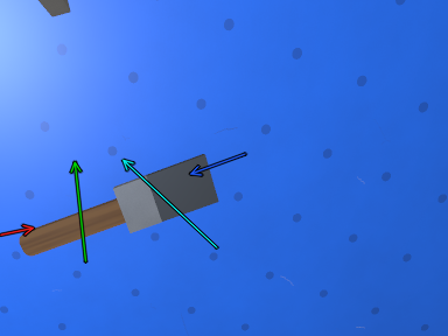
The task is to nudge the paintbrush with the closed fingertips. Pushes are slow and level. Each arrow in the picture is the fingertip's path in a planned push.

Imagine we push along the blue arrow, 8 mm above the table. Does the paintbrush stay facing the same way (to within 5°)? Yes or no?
Yes
